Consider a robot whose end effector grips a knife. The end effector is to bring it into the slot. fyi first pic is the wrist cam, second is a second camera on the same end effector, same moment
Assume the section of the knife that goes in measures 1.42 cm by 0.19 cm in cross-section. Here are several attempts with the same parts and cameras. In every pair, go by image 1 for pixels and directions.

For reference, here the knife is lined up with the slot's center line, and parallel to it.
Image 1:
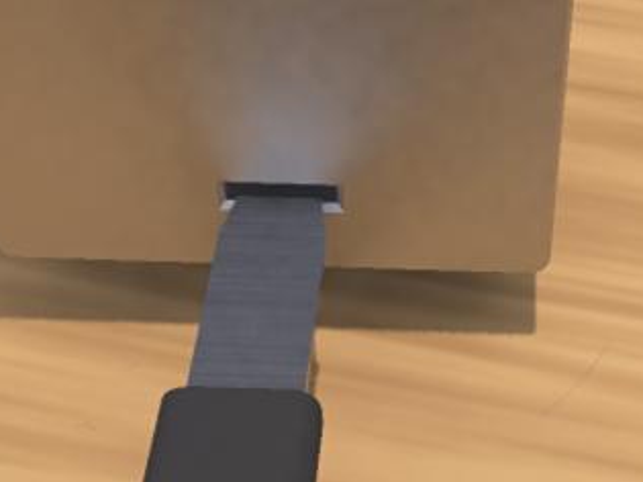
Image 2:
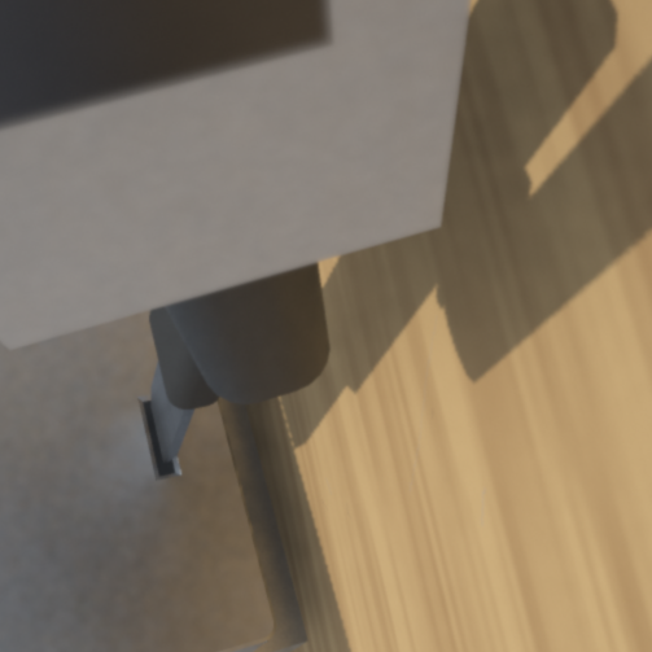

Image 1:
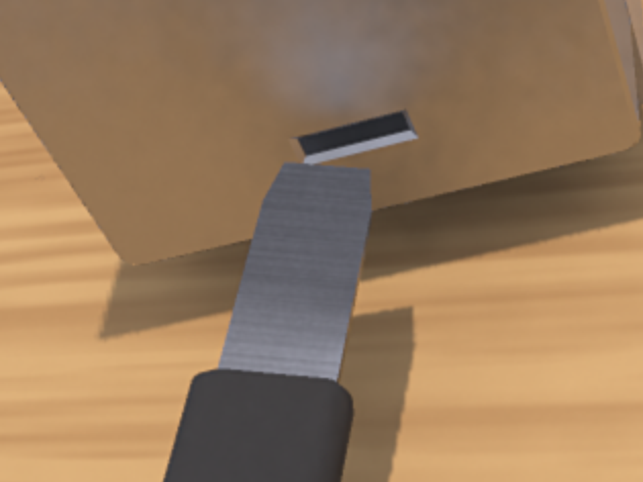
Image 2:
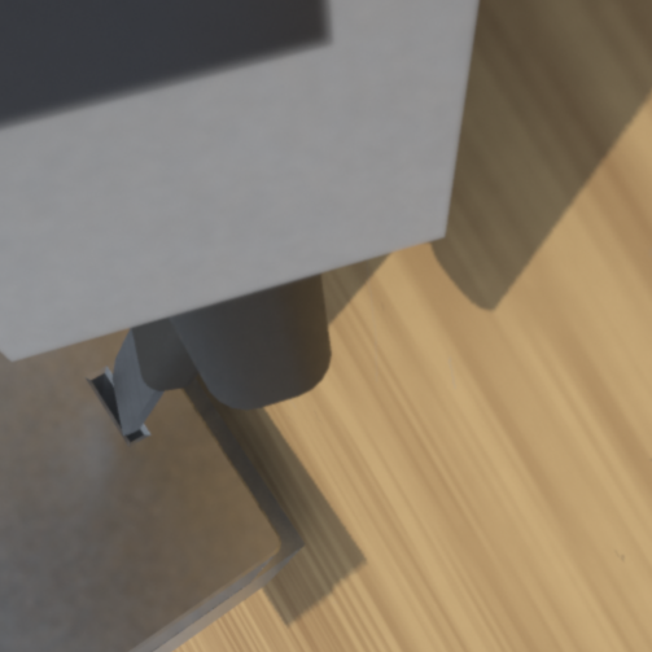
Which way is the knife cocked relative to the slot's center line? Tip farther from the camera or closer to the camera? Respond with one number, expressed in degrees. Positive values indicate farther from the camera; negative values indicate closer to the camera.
-6

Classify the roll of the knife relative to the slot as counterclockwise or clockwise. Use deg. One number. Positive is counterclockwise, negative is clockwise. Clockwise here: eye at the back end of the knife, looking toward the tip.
-19

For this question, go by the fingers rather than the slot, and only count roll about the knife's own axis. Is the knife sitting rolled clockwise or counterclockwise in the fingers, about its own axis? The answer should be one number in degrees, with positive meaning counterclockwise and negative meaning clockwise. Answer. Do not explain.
0

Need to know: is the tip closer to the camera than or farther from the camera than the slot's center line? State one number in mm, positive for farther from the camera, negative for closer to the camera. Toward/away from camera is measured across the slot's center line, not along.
-0.1
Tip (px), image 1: (327, 168)
